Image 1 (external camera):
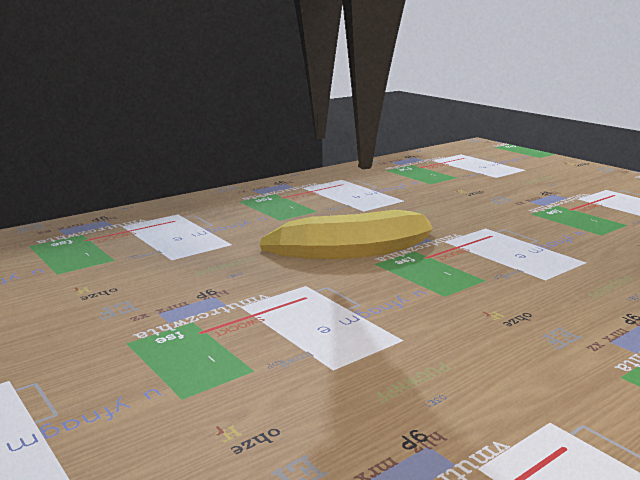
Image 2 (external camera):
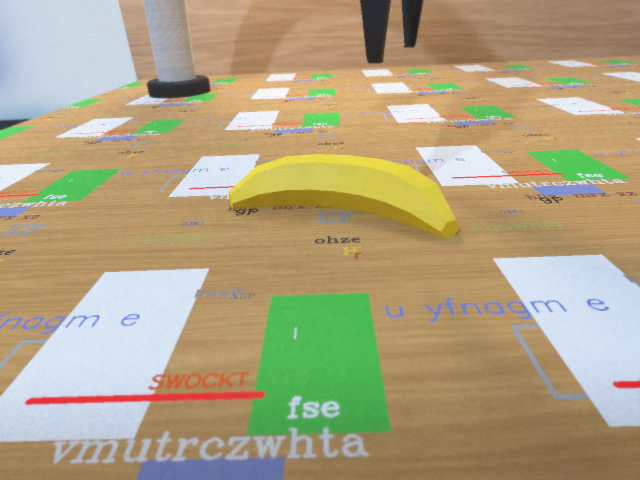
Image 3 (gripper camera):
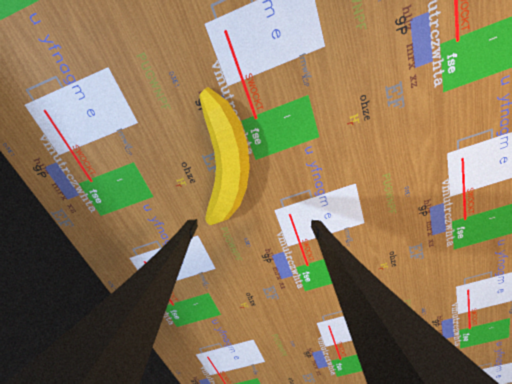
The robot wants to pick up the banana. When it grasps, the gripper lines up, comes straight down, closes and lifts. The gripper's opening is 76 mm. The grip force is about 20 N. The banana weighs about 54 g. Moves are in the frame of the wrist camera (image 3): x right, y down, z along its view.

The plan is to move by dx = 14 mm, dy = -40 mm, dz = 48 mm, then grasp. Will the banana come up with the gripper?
No.
